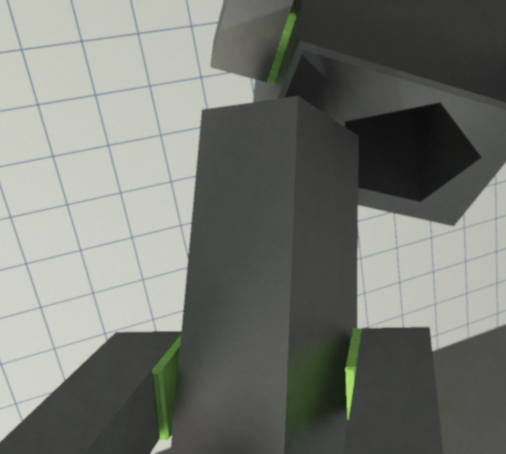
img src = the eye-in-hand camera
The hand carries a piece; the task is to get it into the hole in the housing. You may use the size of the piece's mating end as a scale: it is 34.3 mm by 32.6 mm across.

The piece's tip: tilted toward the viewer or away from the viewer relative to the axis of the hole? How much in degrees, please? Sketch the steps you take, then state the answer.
If it were straight, the piece would be seen about 46° from end-on
It's seen about 63° from end-on
Its tail end leans 63 - 46 = 17° away from the viewer, so its tip points toward the viewer
Answer: 17 degrees toward
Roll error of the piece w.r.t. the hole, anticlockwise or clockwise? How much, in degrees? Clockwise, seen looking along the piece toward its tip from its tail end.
2 degrees anticlockwise
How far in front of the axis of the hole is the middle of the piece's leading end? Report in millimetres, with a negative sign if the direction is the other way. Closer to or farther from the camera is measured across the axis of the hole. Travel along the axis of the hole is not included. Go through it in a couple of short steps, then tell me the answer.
Tip at (277,134), hole at (406,155)
Gap along the axis ≈ 8.4 mm
Pushed straight in, it lands at (279,107)
Its miss has a component of 48.9 px toward the viewer
Scale that way ≈ 2.93 px/mm
Offset = 48.9 / 2.93 = 16.7 mm
Answer: +16.7
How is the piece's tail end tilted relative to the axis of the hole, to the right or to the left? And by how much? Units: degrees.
2 degrees left
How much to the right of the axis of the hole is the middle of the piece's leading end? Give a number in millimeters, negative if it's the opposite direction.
-30.2
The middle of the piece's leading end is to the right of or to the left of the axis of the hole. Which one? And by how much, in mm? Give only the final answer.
30.2 mm left
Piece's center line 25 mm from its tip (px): (271,241)
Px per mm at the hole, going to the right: 4.0
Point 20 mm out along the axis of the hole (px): (411,218)
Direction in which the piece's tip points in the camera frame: [-0.01, -0.94, 0.34]
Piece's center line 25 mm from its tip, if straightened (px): (271,224)
